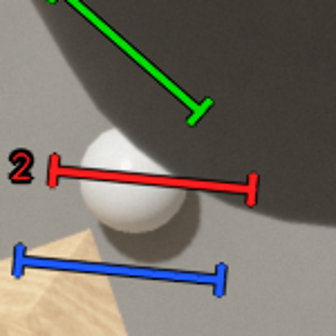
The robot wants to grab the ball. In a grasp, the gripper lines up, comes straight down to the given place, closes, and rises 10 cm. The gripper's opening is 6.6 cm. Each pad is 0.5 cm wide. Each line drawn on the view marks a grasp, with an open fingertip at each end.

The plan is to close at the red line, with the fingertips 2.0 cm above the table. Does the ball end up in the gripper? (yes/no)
yes
